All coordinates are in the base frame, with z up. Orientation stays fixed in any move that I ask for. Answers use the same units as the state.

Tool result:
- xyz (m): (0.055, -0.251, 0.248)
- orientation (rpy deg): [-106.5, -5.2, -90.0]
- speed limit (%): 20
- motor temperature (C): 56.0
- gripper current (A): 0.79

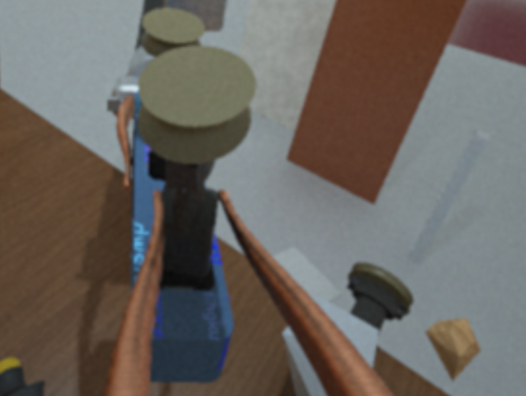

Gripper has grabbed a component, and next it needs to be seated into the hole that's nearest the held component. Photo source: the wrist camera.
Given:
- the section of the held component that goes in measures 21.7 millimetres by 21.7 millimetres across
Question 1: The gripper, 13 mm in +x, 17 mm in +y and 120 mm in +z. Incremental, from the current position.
(0.013, 0.017, 0.120)
